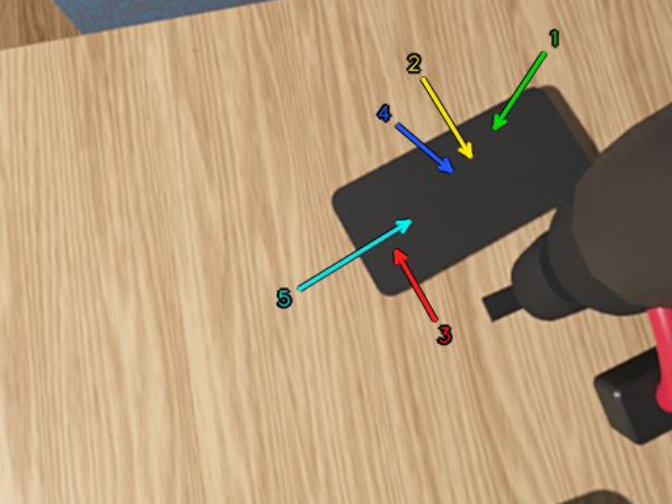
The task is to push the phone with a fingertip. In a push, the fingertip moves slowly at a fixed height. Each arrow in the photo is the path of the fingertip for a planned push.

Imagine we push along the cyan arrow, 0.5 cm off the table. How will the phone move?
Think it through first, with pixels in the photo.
The push goes from (299, 288) to (408, 221).
In the photo, it goes mostly right.
The center of mass is at (463, 188).
The push's line passes through the center of mass.
Pushing right, through the center of mass, slides it with almost no turn.
Answer: It slides along with almost no turn.
